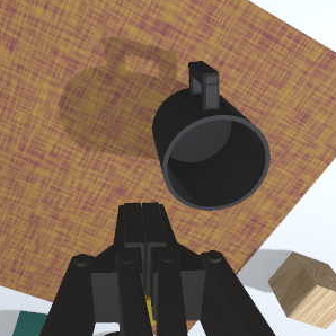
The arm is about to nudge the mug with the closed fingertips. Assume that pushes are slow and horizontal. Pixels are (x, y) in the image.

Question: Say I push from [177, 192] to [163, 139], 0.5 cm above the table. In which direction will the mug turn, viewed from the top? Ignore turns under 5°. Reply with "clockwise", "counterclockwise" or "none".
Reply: clockwise
